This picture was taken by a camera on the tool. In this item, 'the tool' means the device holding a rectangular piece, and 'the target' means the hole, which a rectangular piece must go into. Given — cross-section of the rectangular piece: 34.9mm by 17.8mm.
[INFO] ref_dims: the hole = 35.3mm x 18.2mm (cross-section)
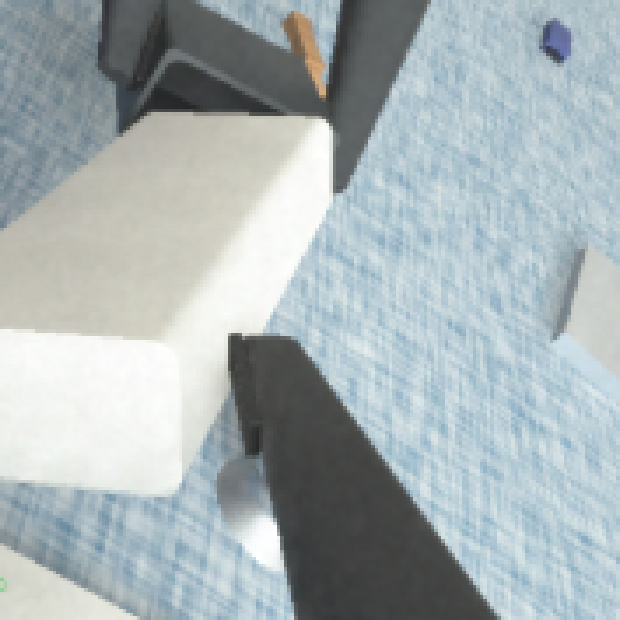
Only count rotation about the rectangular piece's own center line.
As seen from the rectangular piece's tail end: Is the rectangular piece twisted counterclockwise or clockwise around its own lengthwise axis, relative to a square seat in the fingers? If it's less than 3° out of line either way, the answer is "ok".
ok

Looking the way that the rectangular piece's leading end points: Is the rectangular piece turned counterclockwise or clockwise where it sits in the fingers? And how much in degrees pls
Counterclockwise, 2°

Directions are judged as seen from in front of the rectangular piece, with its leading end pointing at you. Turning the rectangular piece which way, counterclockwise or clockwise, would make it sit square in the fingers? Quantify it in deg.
Counterclockwise, 2°
